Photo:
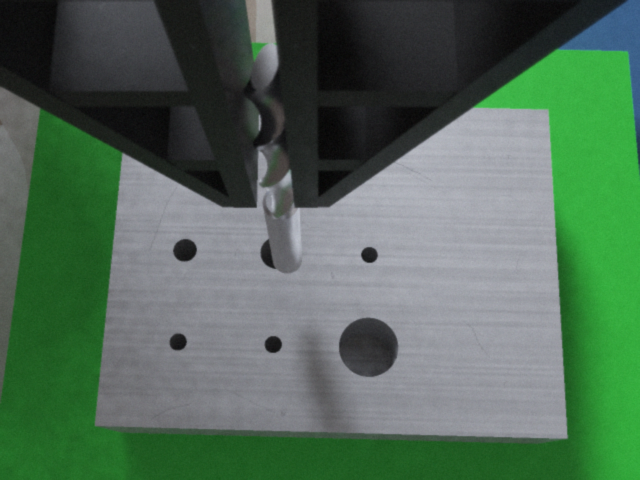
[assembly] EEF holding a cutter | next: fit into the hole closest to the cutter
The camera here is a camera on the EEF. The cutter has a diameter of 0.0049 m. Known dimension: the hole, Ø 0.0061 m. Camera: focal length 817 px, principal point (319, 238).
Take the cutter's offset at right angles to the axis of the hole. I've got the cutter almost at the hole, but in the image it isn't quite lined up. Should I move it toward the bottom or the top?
top
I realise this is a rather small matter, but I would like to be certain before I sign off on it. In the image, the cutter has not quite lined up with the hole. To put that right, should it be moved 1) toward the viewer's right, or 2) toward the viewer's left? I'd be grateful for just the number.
2
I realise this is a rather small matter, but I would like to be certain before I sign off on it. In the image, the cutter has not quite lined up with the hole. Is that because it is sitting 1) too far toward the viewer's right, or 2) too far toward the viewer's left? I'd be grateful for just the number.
1
